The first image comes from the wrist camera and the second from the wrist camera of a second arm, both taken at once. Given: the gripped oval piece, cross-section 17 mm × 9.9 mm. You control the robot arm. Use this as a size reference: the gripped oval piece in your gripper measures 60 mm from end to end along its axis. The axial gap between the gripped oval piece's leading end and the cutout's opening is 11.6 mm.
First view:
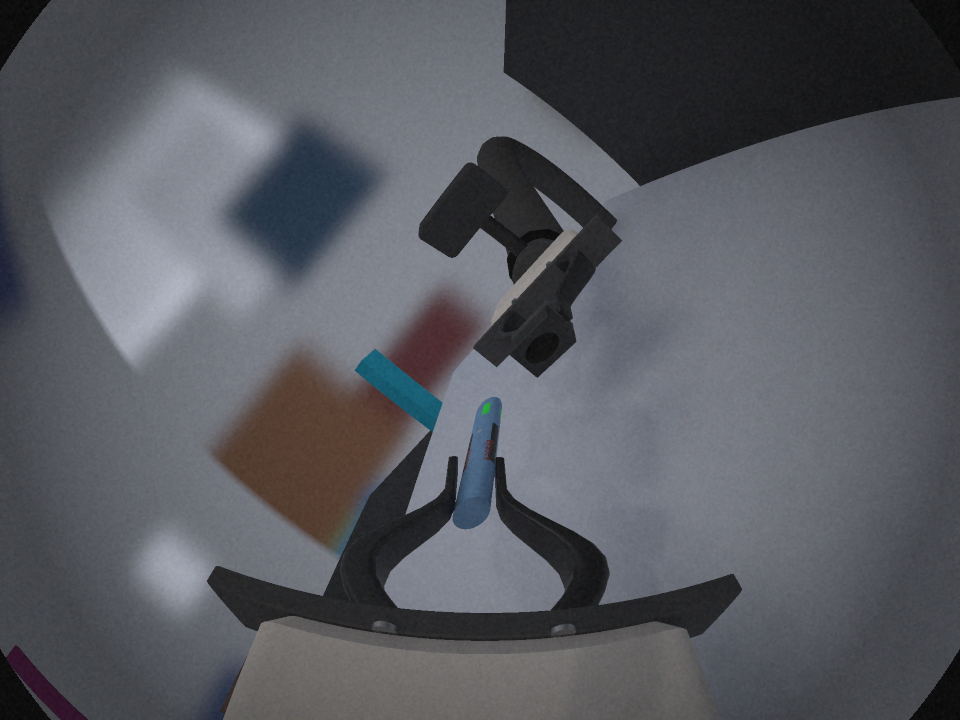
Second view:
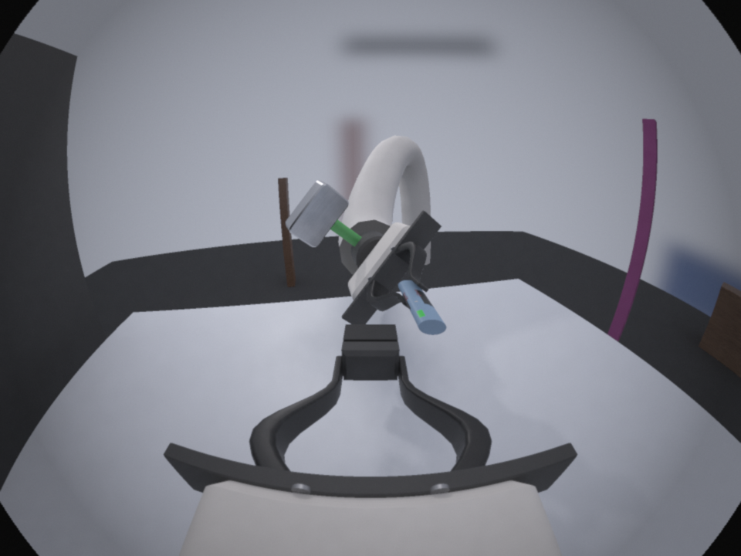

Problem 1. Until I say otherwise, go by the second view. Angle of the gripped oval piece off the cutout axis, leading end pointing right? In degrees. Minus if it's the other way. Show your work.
Leading end at (432, 327)
50 mm back along its center line: (412, 291)
If it were straight, that would be at (418, 291)
The difference has a component of 6.3 px left
At about 1.38 px/mm, that's 6.3 / 1.38 = 4.6 mm
Its back end leans asin(4.6 / 50) = 5° that way, so its leading end points right
Answer: 5

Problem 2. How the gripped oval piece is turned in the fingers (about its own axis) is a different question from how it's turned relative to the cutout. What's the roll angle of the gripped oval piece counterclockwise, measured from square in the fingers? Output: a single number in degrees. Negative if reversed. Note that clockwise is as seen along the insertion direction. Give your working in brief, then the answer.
Across its leading end, its midline runs from (418, 325) to (445, 329)
Square in the fingers, that would run from (422, 320) to (442, 334)
So it's rolled about 26° clockwise
Answer: -26

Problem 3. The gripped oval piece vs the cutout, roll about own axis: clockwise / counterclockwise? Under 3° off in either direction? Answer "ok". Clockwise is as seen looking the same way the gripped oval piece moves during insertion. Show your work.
Across its leading end, its midline runs from (418, 325) to (445, 329)
Matched to the cutout, that would run from (418, 328) to (446, 326)
So it's rolled about 12° counterclockwise
Answer: counterclockwise

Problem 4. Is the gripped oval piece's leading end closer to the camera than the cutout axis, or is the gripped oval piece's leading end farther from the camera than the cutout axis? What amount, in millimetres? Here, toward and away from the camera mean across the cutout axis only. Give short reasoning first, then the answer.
The second view: leading end at (432, 327), cutout at (370, 338)
The first view: leading end at (488, 412), cutout at (542, 348)
Let g be the gap along the axis, d the offset away from the second view's camera, and s the offset to the right in the second view
s ≈ 33.6 mm
In the second view it looks 5.7 mm out along the axis: 0.55 g - 0.81 d + 0.18 s = 5.7
In the first view it looks 28.5 mm out along the axis: 0.42 g + 0.74 d + 0.52 s = 28.5
Solving: g = 11.6 mm, d = 8.3 mm
Answer: 8.3 mm farther
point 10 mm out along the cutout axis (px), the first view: (541, 358)
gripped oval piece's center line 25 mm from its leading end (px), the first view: (482, 445)
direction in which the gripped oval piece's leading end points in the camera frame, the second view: [0.09, 0.35, -0.93]
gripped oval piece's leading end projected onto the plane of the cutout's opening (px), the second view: (437, 338)
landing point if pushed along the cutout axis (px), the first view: (492, 397)
